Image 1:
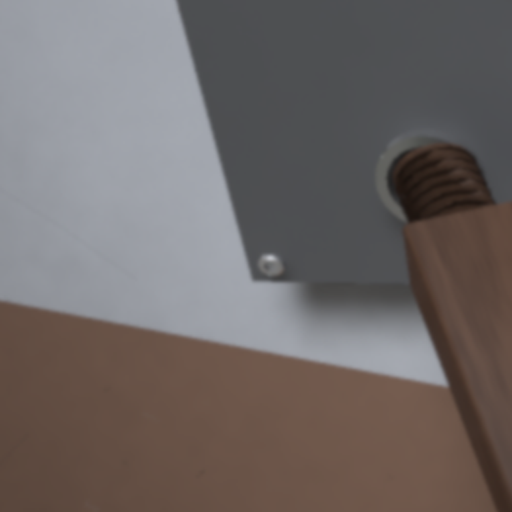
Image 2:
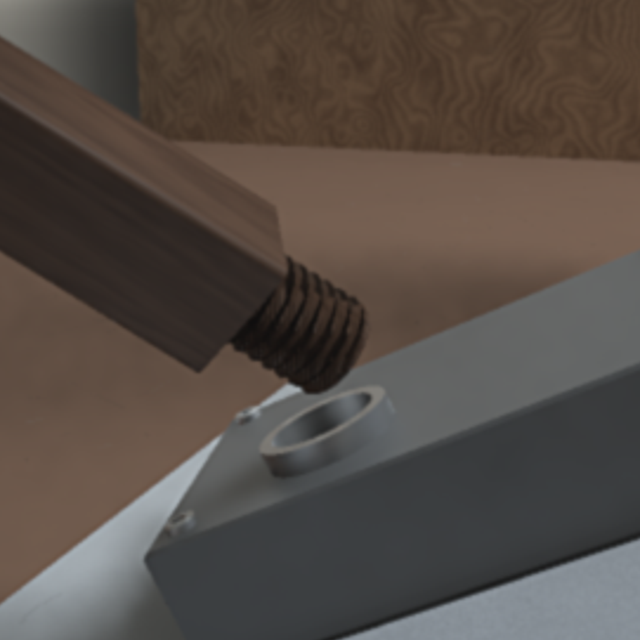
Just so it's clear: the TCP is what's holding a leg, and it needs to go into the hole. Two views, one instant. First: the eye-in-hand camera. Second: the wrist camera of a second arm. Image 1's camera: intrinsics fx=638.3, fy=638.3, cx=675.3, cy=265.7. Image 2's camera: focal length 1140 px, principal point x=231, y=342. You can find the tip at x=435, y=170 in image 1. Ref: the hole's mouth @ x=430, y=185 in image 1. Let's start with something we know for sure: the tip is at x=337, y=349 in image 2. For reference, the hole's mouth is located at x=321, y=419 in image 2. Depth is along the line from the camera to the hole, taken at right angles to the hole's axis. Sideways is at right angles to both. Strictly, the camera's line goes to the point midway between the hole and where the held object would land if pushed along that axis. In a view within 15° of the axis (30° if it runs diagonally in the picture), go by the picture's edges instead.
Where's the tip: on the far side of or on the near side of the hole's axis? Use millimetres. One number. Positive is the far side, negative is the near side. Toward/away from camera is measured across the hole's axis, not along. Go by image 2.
-5.0
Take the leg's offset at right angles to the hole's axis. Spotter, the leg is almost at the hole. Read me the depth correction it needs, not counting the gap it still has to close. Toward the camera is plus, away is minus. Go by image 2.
-5.0 mm
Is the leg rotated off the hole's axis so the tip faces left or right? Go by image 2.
right
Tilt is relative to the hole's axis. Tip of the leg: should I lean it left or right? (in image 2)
Left.
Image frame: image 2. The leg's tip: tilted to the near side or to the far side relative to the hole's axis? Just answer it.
far side
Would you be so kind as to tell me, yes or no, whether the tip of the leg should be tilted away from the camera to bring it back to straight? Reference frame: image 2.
No
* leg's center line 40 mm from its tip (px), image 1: x=507, y=348
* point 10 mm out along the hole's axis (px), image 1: x=421, y=207
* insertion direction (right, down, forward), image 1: [-0.14, -0.54, 0.83]
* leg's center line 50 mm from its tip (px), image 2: x=46, y=170
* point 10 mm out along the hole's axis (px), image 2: x=292, y=362
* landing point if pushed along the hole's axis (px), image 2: x=365, y=407
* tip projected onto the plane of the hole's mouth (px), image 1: x=443, y=150
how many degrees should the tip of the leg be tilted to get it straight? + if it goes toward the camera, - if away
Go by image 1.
-14.3°
